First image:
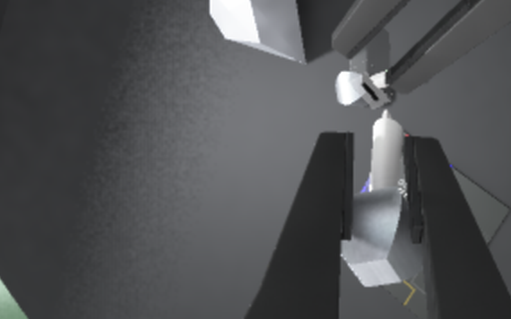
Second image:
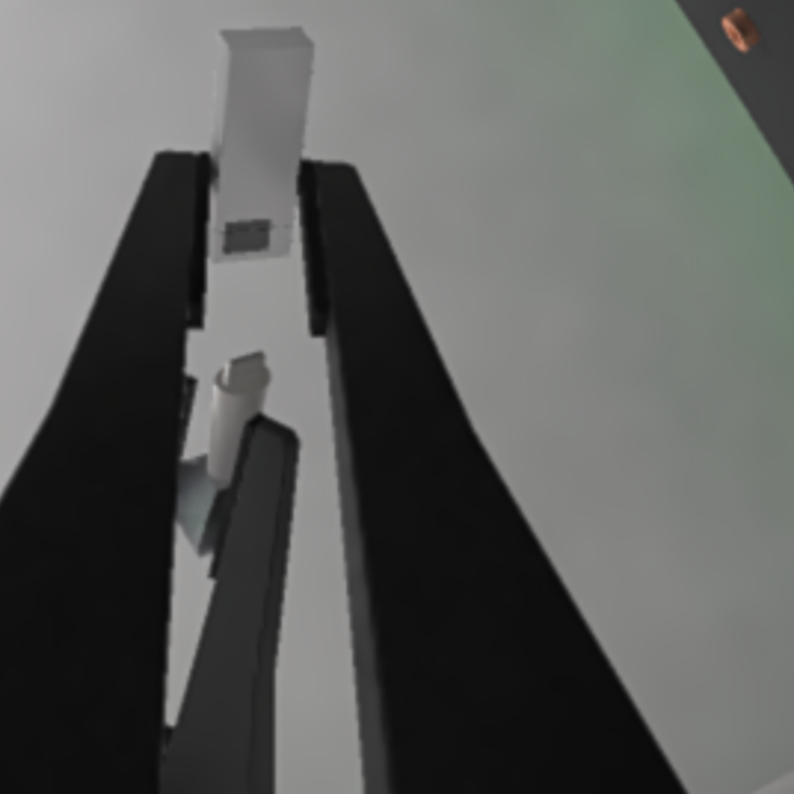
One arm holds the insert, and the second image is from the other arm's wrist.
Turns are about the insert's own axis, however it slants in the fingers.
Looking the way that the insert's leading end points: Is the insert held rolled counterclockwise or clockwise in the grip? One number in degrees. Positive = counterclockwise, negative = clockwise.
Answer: 26
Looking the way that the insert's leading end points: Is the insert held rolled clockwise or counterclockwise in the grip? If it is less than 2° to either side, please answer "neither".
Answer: Counterclockwise
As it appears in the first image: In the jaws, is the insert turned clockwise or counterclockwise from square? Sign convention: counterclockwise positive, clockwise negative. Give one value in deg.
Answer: 26
